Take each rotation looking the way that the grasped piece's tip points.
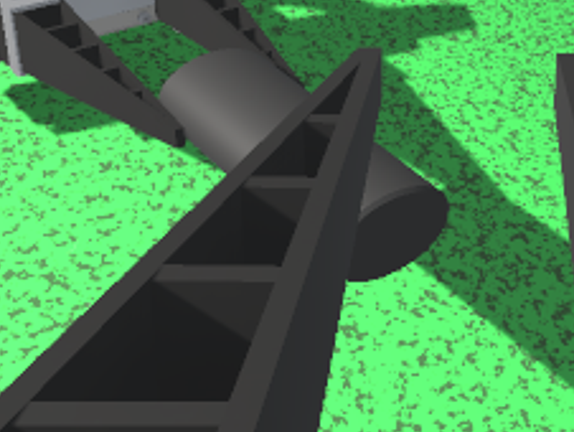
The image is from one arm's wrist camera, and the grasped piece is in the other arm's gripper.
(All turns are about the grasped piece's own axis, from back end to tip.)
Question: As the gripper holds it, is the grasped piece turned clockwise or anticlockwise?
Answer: Anticlockwise
